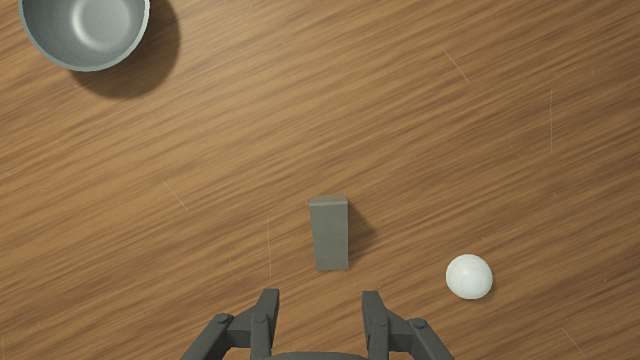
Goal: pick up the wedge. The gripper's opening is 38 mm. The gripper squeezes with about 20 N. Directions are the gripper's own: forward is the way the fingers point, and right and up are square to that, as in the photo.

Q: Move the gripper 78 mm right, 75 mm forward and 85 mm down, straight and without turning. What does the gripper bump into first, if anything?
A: Nothing

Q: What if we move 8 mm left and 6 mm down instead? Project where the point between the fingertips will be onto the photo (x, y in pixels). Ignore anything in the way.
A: (303, 307)
